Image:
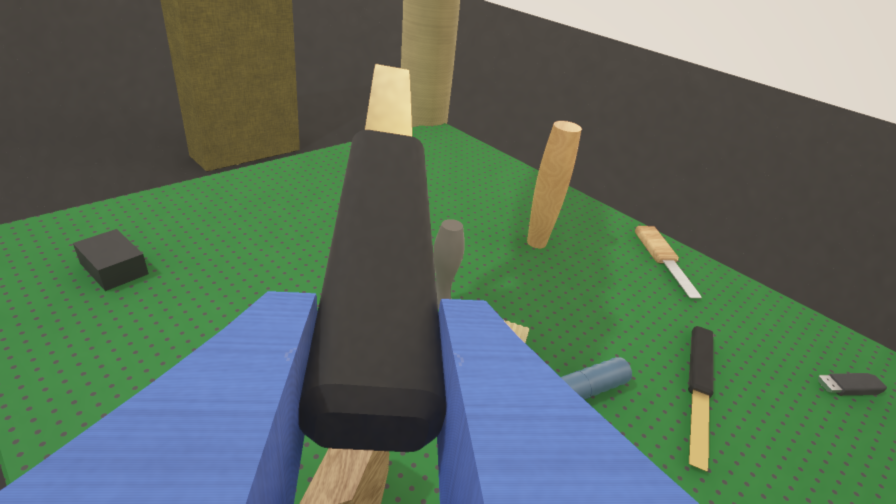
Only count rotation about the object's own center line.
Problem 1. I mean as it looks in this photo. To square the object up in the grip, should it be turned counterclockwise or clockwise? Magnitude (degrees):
Counterclockwise, 4 degrees

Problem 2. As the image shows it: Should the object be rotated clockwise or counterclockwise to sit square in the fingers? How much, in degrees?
Counterclockwise, 4 degrees
